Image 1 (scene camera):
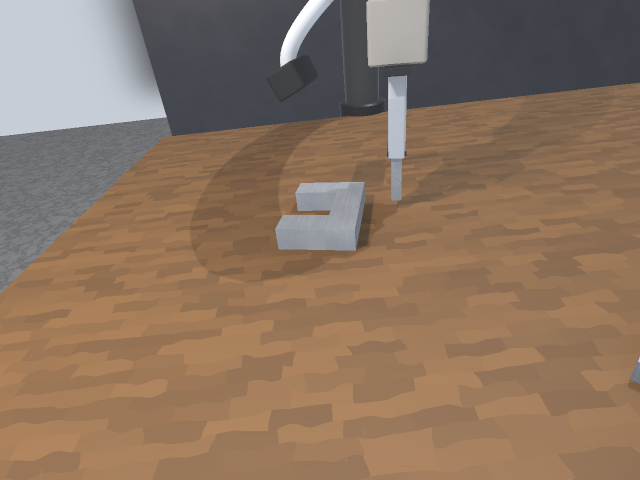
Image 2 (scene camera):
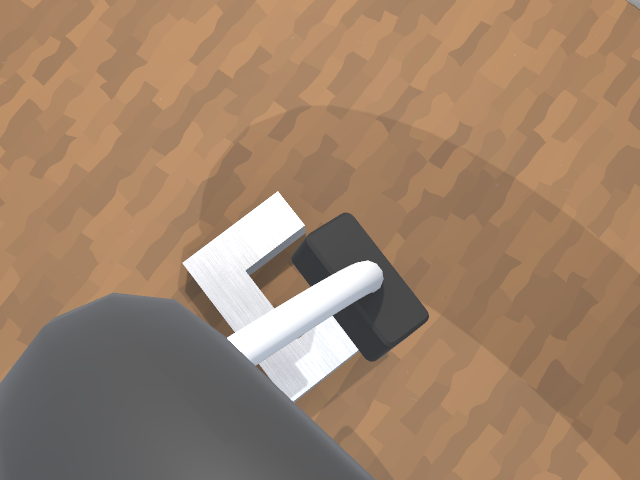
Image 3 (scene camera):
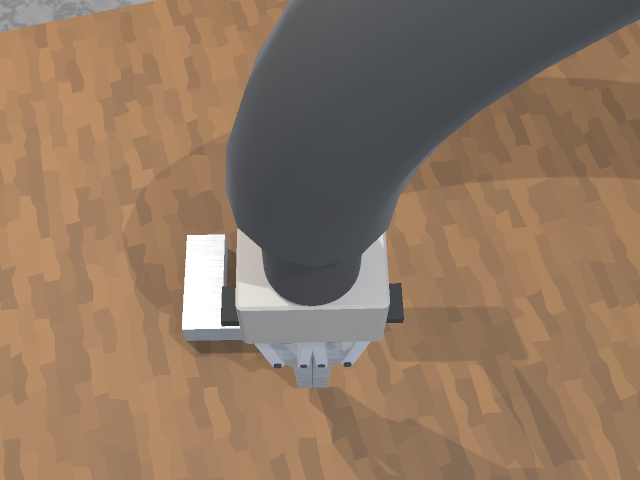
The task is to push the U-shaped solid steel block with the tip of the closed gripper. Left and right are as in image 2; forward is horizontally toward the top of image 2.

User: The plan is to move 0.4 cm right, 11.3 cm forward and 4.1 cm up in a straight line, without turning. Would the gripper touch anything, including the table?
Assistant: No
